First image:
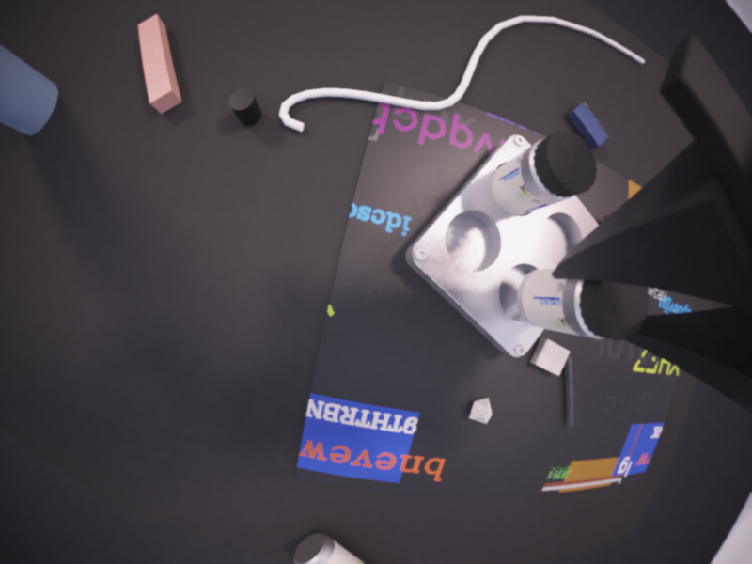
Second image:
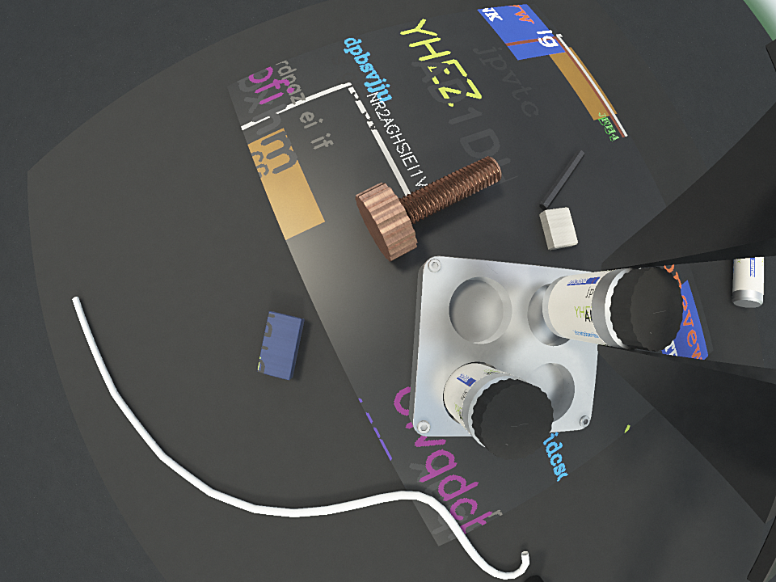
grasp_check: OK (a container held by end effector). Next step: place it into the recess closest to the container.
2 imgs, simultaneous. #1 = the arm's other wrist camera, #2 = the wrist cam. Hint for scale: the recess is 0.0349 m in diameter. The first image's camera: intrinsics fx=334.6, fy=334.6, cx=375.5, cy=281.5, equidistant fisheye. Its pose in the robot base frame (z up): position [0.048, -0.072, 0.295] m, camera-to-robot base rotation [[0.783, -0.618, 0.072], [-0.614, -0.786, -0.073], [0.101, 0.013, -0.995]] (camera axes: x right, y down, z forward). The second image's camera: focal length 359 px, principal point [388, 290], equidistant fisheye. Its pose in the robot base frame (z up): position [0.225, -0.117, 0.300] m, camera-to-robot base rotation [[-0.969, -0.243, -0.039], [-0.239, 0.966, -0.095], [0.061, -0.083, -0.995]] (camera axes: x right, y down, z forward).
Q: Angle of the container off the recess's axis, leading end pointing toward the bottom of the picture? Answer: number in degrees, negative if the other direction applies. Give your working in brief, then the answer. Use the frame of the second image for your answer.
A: Leading end at [566, 306]
50 mm back along its center line: [628, 308]
If it were straight, that would be at [628, 301]
The difference has a component of 7.2 px toward the bottom of the picture
At about 2.5 px/mm, that's 7.2 / 2.5 = 2.9 mm
Its tail end leans asin(2.9 / 50) = 3° that way, so its leading end points toward the top of the picture
=> -3

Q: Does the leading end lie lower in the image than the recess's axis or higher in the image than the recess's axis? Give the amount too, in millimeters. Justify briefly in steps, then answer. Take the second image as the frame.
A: Leading end at [566, 306], recess at [554, 314]
Gap along the axis ≈ 12.4 mm
Pushed straight in, it lands at [555, 307]
Its miss has a component of 6.8 px toward the top of the picture
Scale that way ≈ 1.81 px/mm
Offset = 6.8 / 1.81 = 3.8 mm
=> 3.8 mm higher

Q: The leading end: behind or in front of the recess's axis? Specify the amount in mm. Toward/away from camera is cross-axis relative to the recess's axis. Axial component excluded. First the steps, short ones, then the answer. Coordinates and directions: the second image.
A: The second image: leading end at [566, 306], recess at [554, 314]
The first image: leading end at [539, 298], recess at [524, 292]
Let g be the gap along the axis, d the offset away from the second image's camera, and s the offset downward in the second image
s ≈ -3.8 mm
In the second image it looks 6.5 mm out along the axis: 0.5 g + 0.86 d + 0.02 s = 6.5
In the first image it looks 9.0 mm out along the axis: 0.52 g - 0.44 d - 0.73 s = 9.0
Solving: g = 12.4 mm, d = 0.5 mm
=> 0.5 mm behind

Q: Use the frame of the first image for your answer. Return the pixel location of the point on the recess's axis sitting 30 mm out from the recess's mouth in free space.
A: [553, 295]

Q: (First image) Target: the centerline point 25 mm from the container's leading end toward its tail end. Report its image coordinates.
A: [564, 299]

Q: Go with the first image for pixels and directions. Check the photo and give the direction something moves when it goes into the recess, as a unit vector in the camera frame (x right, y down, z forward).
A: [-0.10, -0.01, 0.99]

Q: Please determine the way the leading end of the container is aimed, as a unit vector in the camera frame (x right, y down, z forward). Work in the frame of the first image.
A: [-0.06, 0.03, 1.00]

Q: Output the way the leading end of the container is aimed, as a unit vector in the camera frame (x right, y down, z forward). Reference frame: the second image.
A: [-0.06, 0.03, 1.00]

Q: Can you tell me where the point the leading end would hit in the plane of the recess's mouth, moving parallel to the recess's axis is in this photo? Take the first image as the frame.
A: [528, 297]

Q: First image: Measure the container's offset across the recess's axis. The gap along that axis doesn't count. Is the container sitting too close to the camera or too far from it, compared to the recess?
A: Too far

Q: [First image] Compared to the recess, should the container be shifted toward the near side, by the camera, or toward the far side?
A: Toward the near side, 3.0 mm.
